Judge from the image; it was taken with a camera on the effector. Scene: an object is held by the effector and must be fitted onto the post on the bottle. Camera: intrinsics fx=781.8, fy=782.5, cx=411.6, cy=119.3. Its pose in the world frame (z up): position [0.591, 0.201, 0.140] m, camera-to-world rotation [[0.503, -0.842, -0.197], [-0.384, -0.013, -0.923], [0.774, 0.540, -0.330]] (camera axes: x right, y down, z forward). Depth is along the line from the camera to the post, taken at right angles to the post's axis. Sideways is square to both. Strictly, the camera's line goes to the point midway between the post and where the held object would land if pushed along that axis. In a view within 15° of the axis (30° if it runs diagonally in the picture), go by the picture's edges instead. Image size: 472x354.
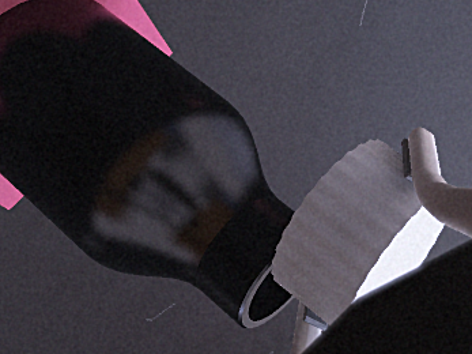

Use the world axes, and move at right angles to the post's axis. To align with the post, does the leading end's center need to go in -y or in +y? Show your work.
Move down in the image ≈ 14.6 mm, along [-0.91, 0.42, 0.00]
Move away from the camera ≈ 17.5 mm, along [-0.42, -0.91, 0.00]
y: 14.6 × 0.42 + 17.5 × -0.91 = -9.8 mm
So: -y

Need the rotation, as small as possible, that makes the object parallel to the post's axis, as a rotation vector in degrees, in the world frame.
[-2, 0, 0]

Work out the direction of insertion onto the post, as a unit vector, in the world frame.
[0.00, 0.00, -1.00]

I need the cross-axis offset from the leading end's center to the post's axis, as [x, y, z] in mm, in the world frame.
[-20.5, -9.7, 0.0]

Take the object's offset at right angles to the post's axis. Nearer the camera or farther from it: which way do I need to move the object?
Farther from it.

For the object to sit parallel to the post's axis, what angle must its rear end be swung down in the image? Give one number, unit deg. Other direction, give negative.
+1

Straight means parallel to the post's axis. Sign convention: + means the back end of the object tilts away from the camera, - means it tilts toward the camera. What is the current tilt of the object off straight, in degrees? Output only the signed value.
+2

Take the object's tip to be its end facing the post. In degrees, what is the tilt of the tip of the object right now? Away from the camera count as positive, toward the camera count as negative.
-2°
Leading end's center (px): (331, 211)
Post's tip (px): (284, 281)
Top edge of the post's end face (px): (321, 235)
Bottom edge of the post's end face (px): (246, 327)
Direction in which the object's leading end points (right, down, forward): [-0.79, -0.54, 0.30]
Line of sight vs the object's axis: 72°
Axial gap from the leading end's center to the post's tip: 5.0 mm
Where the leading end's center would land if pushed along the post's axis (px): (310, 194)
